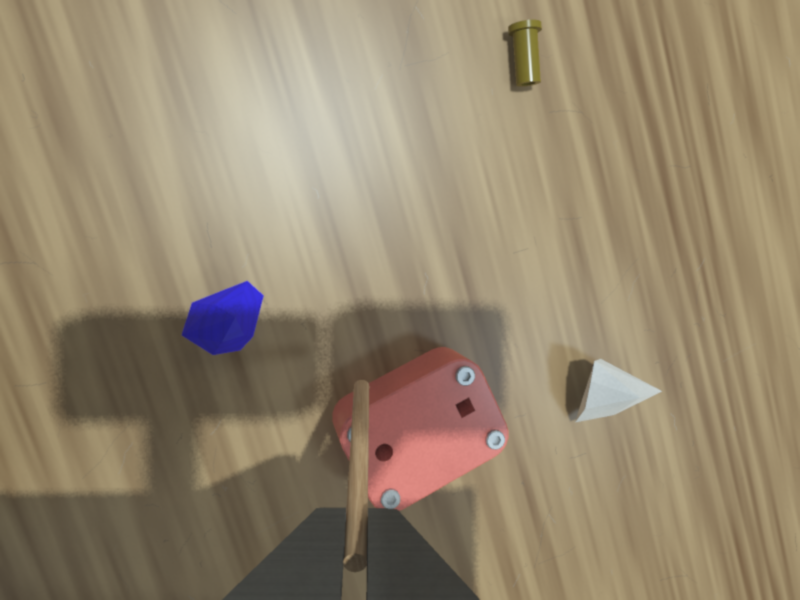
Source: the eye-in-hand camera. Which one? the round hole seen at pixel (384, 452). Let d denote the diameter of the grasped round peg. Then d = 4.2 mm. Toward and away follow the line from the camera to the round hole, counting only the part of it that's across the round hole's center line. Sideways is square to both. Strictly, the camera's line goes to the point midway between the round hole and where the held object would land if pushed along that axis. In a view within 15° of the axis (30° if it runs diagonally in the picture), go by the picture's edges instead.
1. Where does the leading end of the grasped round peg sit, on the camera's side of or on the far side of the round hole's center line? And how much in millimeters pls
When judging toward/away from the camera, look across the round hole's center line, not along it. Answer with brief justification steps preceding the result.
Tip at (361, 386), round hole at (384, 452)
Gap along the axis ≈ 4.7 mm
Pushed straight in, it lands at (359, 382)
Its miss has a component of 72.6 px towards the camera
Scale that way ≈ 3.34 px/mm
Offset = 72.6 / 3.34 = 21.7 mm
Answer: Camera's side, 21.7 mm
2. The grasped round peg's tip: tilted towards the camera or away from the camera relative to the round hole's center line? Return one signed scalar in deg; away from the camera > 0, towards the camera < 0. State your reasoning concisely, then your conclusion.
Tip at (361, 386)
50 mm back along its center line: (357, 505)
If it were straight, that would be at (400, 445)
The difference has a component of 32.9 px away from the camera
At about 4.7 px/mm, that's 32.9 / 4.7 = 7.0 mm
Its rear end leans asin(7.0 / 50) = 8° that way, so its tip points towards the camera
Answer: -8
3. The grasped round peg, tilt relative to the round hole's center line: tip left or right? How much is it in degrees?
Right, 16°
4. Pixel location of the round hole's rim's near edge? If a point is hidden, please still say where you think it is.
(379, 445)
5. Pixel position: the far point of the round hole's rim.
(388, 460)
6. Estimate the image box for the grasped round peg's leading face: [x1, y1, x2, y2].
[353, 379, 369, 393]
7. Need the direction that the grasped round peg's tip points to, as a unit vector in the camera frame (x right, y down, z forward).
[-0.04, -0.35, 0.94]
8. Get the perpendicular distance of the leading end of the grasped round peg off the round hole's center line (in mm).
22.1 mm
